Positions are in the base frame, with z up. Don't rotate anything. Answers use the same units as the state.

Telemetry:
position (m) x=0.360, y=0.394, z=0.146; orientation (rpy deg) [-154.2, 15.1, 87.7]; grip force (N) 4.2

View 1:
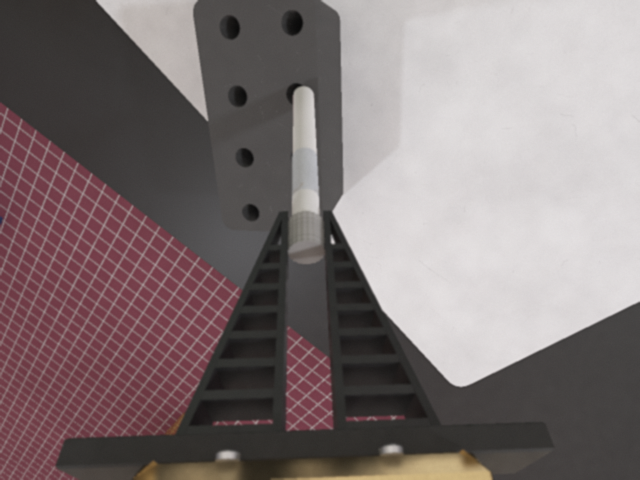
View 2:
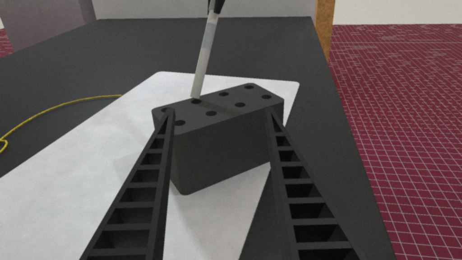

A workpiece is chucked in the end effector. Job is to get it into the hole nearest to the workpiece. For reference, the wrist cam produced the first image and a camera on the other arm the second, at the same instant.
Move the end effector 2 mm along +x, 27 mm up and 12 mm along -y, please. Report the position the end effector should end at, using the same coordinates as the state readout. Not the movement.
x=0.362, y=0.382, z=0.173
